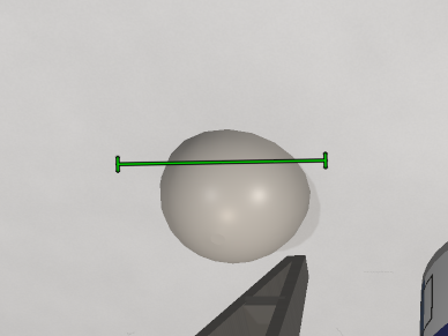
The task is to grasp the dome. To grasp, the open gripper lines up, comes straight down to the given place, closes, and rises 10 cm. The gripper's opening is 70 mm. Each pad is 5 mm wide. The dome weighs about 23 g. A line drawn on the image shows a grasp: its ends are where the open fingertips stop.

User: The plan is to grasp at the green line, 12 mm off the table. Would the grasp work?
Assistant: No.
